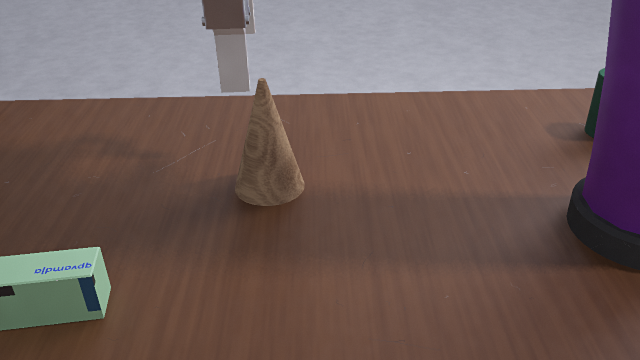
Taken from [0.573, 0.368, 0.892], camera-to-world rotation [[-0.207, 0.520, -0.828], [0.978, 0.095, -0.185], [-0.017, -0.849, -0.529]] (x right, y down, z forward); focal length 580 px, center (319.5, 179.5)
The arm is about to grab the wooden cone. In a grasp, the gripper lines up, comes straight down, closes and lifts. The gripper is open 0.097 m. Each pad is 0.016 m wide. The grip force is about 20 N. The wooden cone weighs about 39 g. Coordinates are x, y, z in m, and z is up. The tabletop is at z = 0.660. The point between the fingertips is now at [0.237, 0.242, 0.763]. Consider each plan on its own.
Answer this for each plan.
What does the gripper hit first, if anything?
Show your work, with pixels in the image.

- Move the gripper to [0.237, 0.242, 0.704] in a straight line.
Path of the gripper's tip: [240, 57] to [248, 139]
Height above the table: 0.103 m to 0.044 m
Nothing is in the way.
Answer: Nothing

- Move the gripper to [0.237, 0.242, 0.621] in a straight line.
Path of the gripper's tip: [240, 57] to [257, 235]
Height above the table: 0.103 m to -0.039 m
After 0.103 m, a finger hits the table at [262, 232].
Answer: The table

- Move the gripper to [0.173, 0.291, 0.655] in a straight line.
Path of the gripper's tip: [240, 57] to [335, 162]
Height above the table: 0.103 m to -0.005 m
After 0.129 m, a finger hits the table at [347, 190].
Answer: The table
